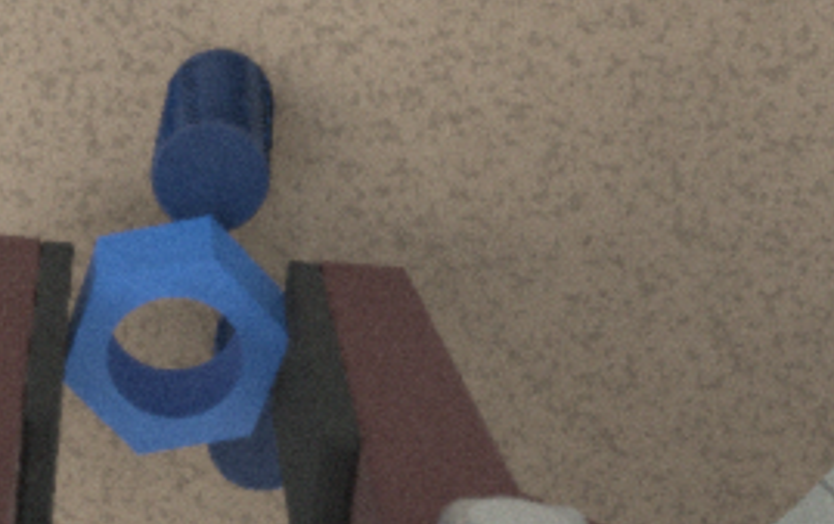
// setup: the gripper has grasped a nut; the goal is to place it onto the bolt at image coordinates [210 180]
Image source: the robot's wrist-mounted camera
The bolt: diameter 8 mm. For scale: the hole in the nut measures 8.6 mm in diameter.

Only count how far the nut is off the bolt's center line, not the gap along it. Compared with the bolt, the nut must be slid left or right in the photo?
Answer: Right
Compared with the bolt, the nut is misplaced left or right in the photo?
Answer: Left
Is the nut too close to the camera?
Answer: No.
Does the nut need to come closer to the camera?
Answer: Yes.
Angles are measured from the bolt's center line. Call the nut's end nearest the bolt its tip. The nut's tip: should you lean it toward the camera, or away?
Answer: away
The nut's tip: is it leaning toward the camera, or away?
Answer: toward
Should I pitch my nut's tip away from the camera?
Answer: Yes.
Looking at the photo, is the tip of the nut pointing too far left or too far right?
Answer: It's pointing too far left.
